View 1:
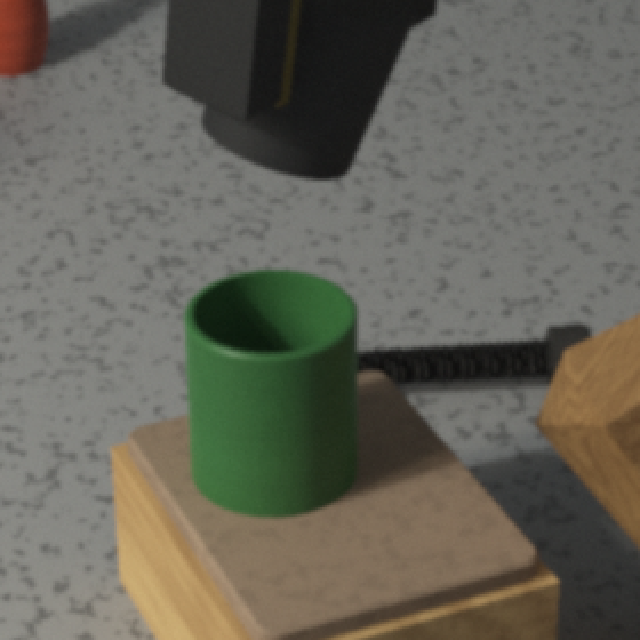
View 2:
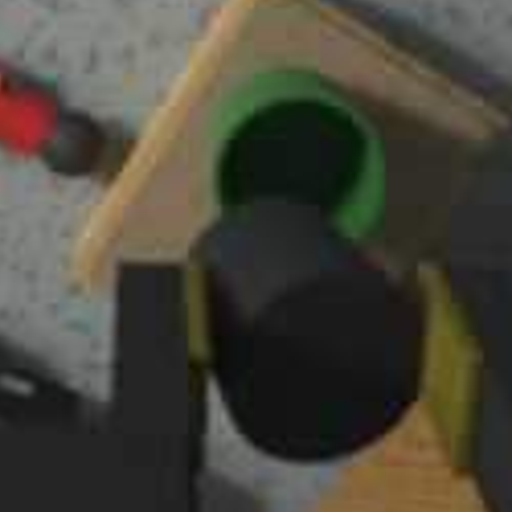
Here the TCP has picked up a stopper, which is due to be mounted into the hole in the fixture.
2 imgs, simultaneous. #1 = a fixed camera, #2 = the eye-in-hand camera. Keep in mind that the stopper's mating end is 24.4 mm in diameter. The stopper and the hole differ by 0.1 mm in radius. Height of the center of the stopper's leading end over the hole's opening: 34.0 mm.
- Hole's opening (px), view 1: (271, 311)
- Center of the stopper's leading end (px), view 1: (276, 143)
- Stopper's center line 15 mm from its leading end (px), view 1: (308, 49)
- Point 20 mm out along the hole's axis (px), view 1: (268, 198)
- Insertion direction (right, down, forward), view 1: [-0.01, 0.83, 0.56]
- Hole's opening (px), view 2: (299, 179)
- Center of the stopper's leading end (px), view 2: (263, 276)
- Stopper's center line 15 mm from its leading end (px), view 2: (300, 330)
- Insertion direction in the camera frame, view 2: [0.04, -0.26, 0.96]
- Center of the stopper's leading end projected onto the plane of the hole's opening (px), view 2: (255, 219)
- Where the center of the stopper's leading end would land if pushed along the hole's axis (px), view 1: (280, 341)
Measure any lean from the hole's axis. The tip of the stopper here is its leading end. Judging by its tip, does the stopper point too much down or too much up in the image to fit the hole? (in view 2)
up
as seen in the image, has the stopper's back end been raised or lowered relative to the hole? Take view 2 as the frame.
it's been lowered.
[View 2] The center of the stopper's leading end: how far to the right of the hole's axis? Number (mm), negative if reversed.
-6.5
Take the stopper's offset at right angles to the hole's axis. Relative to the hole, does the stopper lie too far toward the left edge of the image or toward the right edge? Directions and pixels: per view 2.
It lies too far toward the left edge.
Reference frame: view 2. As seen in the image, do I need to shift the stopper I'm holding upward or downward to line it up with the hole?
upward
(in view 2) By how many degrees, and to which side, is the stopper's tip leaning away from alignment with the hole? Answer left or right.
16 degrees, left
